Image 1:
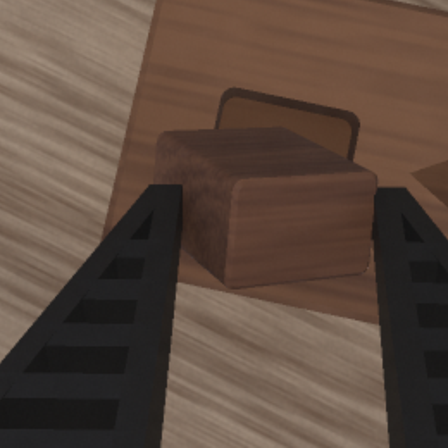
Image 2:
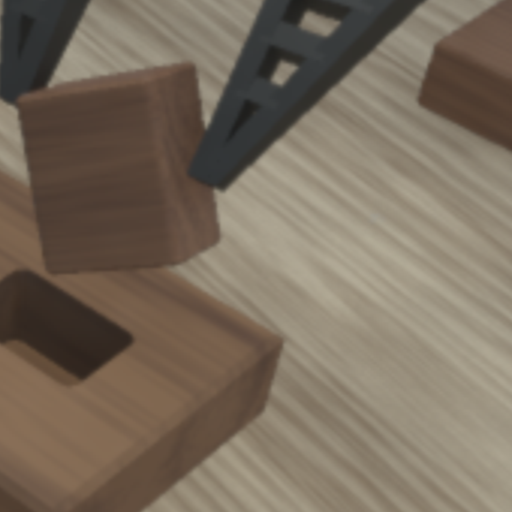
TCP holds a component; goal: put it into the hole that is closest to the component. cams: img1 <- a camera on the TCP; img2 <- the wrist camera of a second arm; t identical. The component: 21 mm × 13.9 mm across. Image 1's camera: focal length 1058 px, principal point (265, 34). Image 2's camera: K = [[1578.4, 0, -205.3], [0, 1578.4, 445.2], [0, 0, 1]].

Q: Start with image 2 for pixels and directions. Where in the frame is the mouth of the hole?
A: (45, 325)

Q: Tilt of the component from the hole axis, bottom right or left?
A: right

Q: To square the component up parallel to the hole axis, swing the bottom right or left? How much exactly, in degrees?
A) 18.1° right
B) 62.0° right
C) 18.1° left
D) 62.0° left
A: C

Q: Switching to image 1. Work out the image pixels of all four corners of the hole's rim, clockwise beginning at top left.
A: (223, 84), (362, 113), (343, 209), (202, 180)

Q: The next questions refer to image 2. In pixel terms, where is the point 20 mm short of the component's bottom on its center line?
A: (109, 114)

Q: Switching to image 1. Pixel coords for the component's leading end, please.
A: (219, 174)

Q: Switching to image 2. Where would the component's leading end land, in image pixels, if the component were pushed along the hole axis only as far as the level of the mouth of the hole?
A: (119, 332)

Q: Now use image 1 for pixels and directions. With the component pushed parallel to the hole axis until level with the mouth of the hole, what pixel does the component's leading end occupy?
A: (222, 177)

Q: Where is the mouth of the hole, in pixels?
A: (283, 146)

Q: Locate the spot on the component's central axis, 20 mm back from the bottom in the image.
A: (287, 218)

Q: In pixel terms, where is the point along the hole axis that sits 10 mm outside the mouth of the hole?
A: (284, 142)

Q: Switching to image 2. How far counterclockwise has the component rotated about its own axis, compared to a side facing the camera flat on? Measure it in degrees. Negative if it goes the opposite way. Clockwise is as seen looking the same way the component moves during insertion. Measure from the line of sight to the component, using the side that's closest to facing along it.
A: -29.8

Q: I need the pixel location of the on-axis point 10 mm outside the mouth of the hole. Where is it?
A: (52, 272)

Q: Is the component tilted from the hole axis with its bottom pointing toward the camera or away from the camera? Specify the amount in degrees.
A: toward, 28.9°

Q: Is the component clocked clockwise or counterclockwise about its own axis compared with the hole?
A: counterclockwise

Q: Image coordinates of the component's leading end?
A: (133, 259)

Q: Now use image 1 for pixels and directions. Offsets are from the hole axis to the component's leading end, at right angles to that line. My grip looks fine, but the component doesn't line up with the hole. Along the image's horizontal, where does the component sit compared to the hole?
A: To the left of it.

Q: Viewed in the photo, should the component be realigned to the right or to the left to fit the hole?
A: Right
